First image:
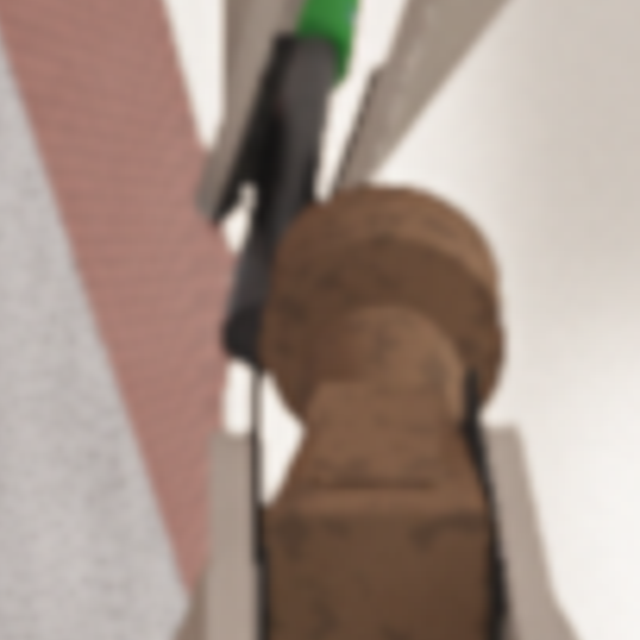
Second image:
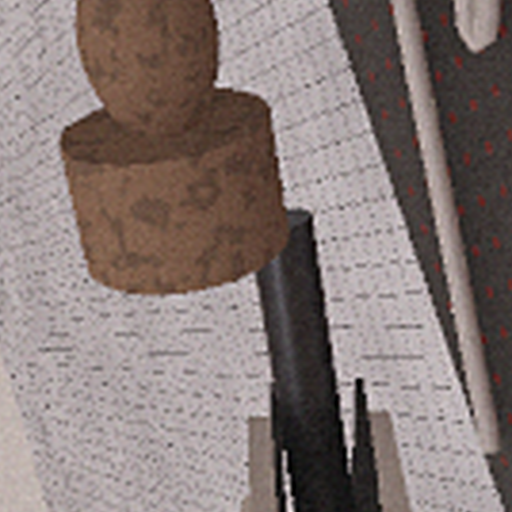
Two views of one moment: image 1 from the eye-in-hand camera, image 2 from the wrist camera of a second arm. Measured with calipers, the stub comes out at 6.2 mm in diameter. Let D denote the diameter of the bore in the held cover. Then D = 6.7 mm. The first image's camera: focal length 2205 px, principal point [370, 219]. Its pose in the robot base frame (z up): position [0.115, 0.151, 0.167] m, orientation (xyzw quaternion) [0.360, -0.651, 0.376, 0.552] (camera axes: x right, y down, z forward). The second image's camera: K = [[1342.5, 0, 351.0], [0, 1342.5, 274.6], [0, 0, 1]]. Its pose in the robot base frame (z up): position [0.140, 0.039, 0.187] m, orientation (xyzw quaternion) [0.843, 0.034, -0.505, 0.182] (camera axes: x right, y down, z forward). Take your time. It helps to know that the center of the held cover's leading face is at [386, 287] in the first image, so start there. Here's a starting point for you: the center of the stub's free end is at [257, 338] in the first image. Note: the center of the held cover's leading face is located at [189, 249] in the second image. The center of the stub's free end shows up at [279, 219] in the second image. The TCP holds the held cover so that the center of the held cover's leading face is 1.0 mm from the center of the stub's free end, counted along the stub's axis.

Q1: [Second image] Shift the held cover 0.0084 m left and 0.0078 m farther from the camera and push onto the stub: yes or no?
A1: No. That move goes the wrong way. Tilt the held cover's tail end 6° farther from the camera, pivoting on its leading end. Move the held cover 0.0084 m right and 0.0078 m farther from the camera. Then guide it straight on.
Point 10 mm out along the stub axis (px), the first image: [244, 406]
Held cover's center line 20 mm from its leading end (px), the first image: [382, 402]
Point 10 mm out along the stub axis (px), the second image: [263, 114]
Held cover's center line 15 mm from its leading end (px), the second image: [157, 85]
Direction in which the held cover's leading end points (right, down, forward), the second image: [0.12, 0.89, 0.44]
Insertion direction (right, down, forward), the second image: [0.13, 0.93, 0.34]
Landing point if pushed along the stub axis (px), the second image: [191, 260]
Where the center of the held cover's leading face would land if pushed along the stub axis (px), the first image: [387, 281]
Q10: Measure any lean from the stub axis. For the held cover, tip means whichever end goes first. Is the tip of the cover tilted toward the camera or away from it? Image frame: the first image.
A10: away
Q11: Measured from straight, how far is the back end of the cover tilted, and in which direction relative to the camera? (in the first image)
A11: 6°, toward the camera
